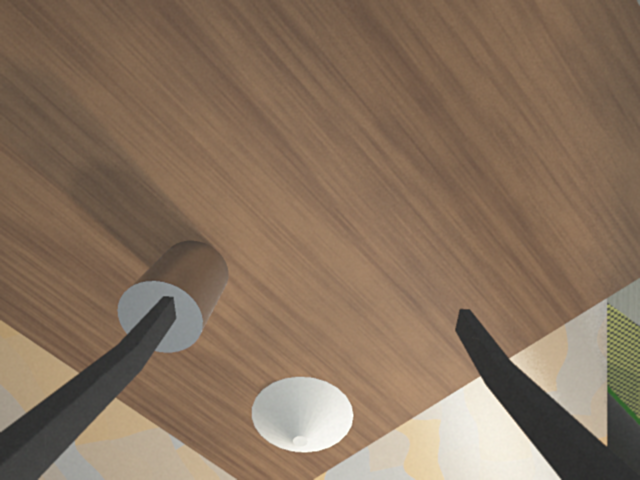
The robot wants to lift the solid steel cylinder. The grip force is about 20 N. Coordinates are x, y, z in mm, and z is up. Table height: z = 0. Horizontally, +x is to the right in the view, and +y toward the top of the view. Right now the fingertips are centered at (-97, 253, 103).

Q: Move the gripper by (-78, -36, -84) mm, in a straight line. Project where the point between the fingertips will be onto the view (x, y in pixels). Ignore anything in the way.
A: (196, 285)

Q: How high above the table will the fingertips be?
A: 19 mm

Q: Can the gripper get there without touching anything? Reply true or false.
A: false
